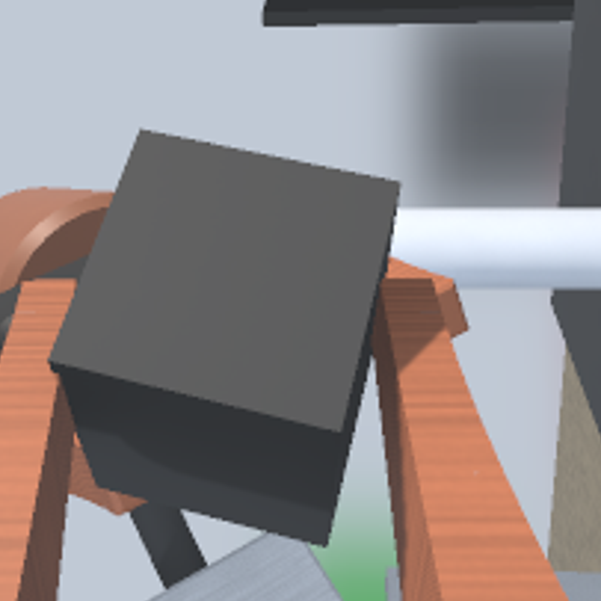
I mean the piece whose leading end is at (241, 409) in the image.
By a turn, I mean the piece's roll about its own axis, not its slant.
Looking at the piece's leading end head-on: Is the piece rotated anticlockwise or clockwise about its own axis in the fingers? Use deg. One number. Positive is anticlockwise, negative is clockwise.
16
